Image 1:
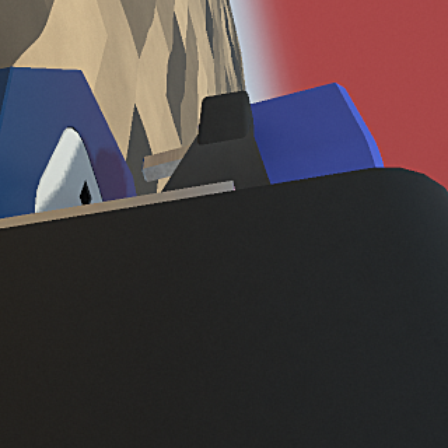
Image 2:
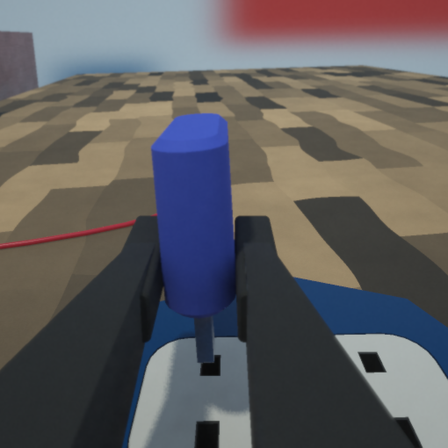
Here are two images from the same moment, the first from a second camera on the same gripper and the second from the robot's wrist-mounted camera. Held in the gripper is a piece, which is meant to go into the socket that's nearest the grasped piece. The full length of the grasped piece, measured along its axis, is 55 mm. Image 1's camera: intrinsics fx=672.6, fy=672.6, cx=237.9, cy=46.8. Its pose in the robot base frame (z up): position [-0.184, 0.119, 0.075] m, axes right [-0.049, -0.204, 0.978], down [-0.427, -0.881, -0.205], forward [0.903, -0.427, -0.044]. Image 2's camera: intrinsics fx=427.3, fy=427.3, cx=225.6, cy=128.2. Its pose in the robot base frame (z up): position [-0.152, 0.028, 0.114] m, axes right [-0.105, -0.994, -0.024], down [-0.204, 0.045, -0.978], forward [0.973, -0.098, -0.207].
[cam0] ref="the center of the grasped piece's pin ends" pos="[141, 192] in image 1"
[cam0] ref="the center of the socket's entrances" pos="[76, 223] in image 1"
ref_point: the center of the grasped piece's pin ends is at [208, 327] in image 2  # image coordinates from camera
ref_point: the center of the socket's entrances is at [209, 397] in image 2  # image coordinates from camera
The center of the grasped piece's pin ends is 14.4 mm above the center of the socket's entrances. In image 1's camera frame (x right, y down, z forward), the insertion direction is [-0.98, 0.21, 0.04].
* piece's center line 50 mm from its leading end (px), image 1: [341, 140]
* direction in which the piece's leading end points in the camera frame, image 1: [-0.97, 0.25, 0.02]
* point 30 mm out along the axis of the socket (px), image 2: [205, 292]
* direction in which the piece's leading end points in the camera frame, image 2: [0.06, 0.98, 0.17]
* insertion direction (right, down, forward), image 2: [0.02, 0.98, 0.21]
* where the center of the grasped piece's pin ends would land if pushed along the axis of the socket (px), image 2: [210, 372]
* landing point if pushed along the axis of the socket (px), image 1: [83, 203]
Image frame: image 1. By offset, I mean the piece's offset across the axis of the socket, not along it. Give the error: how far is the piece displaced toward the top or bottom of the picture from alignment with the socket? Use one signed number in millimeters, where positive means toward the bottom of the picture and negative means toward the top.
-4.1 mm
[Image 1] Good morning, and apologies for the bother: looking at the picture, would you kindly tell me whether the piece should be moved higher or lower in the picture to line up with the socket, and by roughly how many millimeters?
Lower, by 4.1 mm
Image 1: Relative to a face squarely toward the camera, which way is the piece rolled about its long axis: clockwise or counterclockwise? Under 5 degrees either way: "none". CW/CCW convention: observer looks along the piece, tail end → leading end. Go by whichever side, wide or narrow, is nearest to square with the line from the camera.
counterclockwise
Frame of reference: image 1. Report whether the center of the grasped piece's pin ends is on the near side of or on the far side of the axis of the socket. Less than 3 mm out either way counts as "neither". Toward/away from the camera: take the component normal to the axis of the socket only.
far side
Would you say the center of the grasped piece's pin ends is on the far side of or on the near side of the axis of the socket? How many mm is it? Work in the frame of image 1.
far side, 7.0 mm
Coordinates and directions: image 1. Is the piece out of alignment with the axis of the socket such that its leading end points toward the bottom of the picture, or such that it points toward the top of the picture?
down
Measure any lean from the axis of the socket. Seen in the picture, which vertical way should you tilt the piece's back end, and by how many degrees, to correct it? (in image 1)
Down, 3.0°
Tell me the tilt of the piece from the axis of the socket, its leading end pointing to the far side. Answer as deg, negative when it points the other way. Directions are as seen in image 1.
-1.0
